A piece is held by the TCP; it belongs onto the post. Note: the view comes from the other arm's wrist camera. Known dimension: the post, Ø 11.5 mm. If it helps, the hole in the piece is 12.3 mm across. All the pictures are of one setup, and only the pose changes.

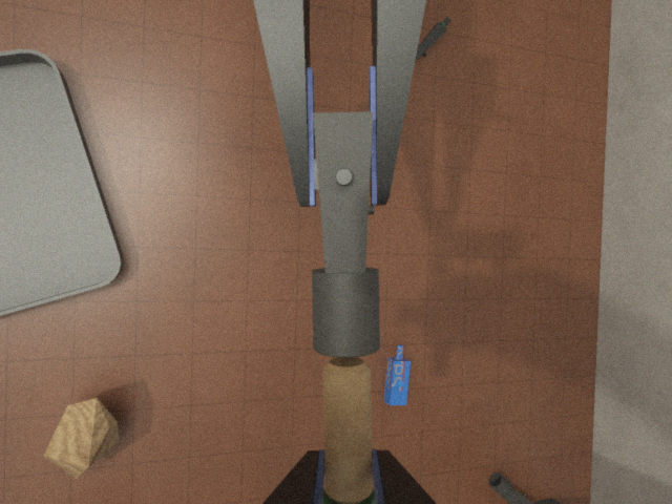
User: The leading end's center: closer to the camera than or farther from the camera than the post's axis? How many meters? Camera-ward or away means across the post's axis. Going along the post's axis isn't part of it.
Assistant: 0.000 m
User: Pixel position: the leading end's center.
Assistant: (346, 348)
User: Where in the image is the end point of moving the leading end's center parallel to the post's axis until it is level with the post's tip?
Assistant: (346, 361)
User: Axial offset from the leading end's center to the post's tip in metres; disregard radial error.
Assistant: 0.003 m

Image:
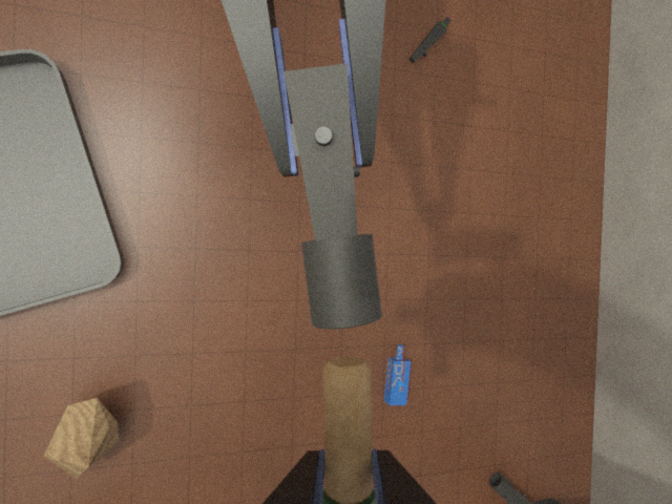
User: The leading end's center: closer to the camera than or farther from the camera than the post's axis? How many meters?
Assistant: Closer, 0.006 m
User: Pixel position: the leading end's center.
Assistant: (347, 320)
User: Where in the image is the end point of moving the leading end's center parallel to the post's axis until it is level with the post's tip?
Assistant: (347, 369)
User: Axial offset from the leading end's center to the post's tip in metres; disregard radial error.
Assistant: 0.011 m

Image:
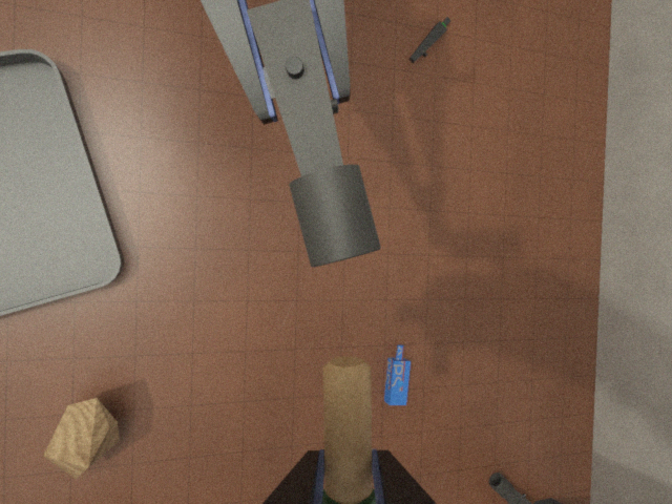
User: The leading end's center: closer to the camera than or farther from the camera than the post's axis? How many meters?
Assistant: Closer, 0.007 m
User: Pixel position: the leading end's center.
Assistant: (346, 258)
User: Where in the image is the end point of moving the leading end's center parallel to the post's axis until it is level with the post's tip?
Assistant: (347, 371)
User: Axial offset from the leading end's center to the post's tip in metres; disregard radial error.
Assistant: 0.025 m

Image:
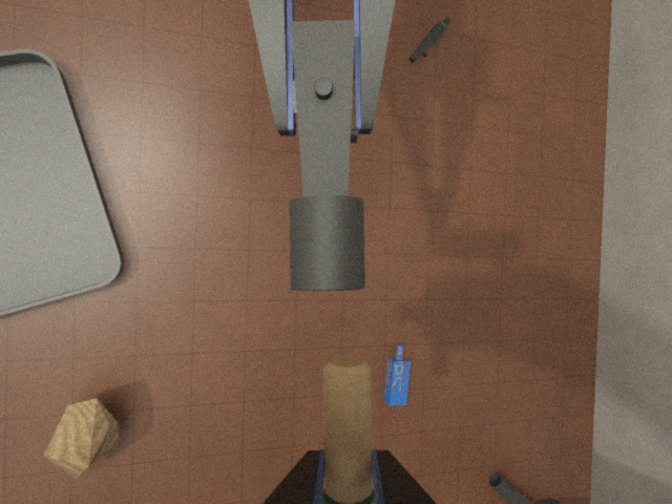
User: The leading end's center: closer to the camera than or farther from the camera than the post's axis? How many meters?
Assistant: Closer, 0.011 m
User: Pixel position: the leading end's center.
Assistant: (327, 289)
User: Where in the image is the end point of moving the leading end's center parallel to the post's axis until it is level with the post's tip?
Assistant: (329, 376)
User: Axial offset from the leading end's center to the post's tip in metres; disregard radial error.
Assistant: 0.019 m

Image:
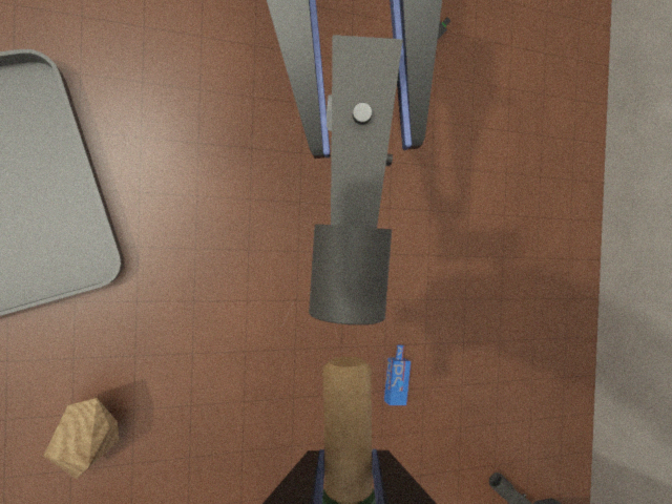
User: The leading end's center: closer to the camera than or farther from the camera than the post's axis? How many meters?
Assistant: Closer, 0.013 m
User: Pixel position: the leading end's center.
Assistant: (346, 316)
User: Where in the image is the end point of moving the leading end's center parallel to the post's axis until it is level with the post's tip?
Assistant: (347, 379)
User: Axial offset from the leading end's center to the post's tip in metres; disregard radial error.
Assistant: 0.014 m

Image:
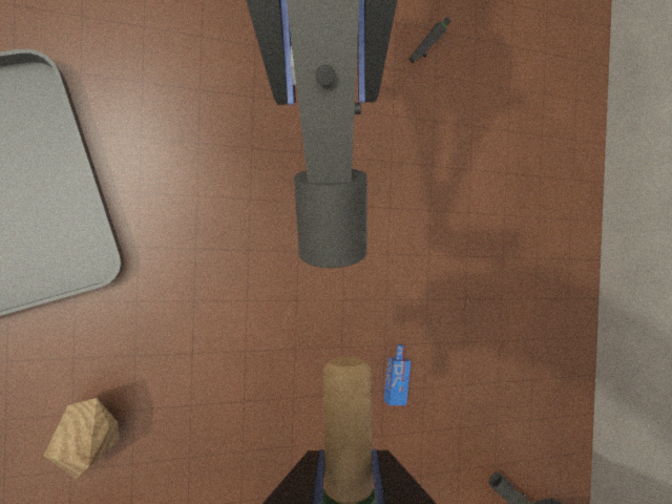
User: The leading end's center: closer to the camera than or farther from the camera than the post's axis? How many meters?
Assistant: 0.000 m
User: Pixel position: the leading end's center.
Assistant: (332, 253)
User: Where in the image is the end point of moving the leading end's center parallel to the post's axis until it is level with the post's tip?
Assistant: (334, 361)
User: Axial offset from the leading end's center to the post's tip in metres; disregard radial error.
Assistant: 0.026 m

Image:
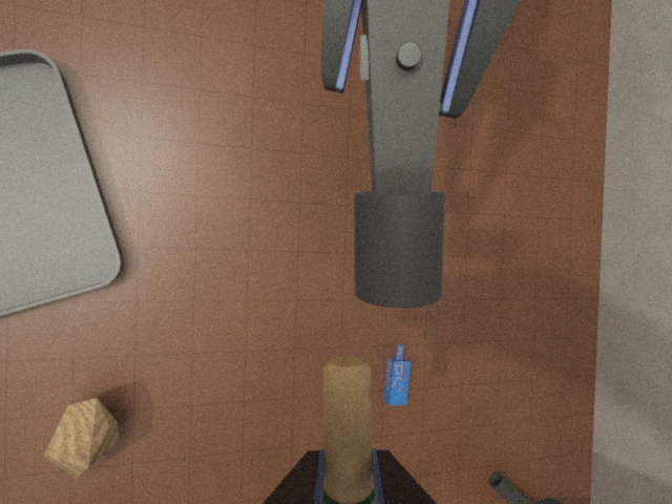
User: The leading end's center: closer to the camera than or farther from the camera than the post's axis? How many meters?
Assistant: Closer, 0.022 m
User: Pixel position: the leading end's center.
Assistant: (397, 295)
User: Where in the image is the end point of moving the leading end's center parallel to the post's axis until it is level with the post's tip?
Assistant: (398, 397)
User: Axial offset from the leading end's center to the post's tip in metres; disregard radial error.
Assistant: 0.019 m

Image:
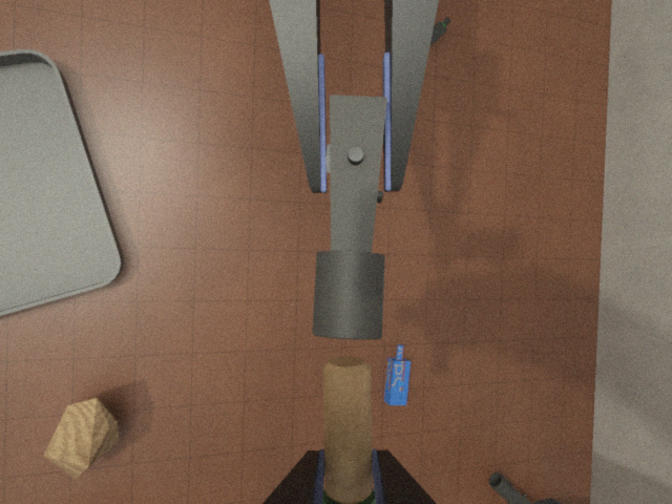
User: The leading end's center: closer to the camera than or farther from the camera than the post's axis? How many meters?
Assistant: Closer, 0.005 m
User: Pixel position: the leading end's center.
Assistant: (347, 336)
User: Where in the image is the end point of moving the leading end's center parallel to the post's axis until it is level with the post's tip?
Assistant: (347, 367)
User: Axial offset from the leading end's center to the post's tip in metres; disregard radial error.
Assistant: 0.007 m
